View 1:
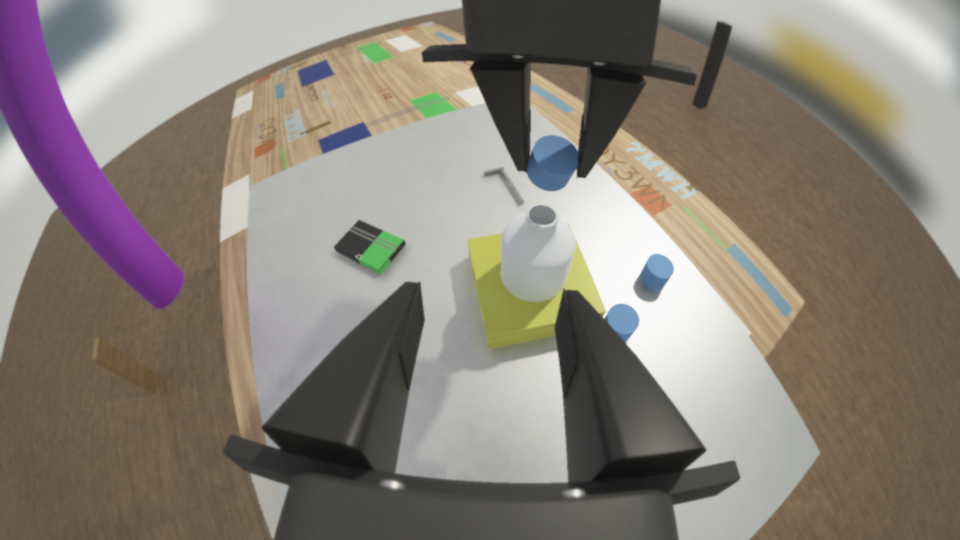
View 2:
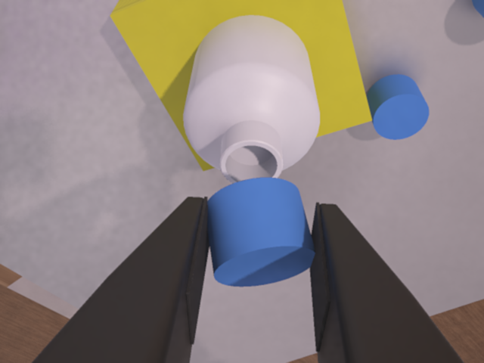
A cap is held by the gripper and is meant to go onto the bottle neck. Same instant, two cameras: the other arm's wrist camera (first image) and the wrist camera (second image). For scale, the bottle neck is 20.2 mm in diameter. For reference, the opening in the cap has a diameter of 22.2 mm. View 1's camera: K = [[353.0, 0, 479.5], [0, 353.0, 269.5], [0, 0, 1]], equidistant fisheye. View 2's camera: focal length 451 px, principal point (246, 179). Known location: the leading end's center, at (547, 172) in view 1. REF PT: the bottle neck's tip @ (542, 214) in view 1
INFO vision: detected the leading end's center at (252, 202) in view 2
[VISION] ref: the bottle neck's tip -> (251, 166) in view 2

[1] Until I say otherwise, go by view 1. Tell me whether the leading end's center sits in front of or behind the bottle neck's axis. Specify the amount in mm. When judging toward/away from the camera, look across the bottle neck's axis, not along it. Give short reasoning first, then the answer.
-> View 1: leading end at (547, 172), bottle neck at (542, 214)
View 2: leading end at (252, 202), bottle neck at (251, 166)
Let g be the gap along the axis, d the offset away from view 1's camera, and s the offset to the right in view 1
s ≈ 0.0 mm
In view 1 it looks 24.4 mm out along the axis: 0.7 g + 0.71 d = 24.4
In view 2 it looks 9.6 mm out along the axis: 0.64 g - 0.77 d + 0.02 s = 9.6
Solving: g = 25.8 mm, d = 9.0 mm
Answer: Behind, 9.0 mm
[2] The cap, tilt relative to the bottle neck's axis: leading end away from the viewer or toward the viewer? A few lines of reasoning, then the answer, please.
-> Leading end at (547, 172)
10 mm back along its center line: (552, 162)
If it were straight, that would be at (549, 158)
The difference has a component of 3.1 px toward the viewer
At about 1.09 px/mm, that's 3.1 / 1.09 = 2.8 mm
Its rear end leans asin(2.8 / 10) = 16° that way, so its leading end points away from the viewer
Answer: Away
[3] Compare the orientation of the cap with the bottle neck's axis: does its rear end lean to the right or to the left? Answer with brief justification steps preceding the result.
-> Leading end at (547, 172)
10 mm back along its center line: (552, 162)
If it were straight, that would be at (549, 158)
The difference has a component of 3.5 px to the right
At about 1.85 px/mm, that's 3.5 / 1.85 = 1.9 mm
Its rear end leans asin(1.9 / 10) = 11° that way, so its leading end points to the left
Answer: Right
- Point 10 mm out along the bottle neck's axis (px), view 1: (543, 202)
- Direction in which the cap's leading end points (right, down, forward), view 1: [-0.09, 0.28, 0.96]
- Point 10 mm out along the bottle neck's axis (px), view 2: (251, 187)
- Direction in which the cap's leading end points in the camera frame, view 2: [-0.17, -0.84, 0.51]
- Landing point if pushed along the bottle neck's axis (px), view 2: (252, 143)
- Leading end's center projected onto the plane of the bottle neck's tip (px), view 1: (543, 204)
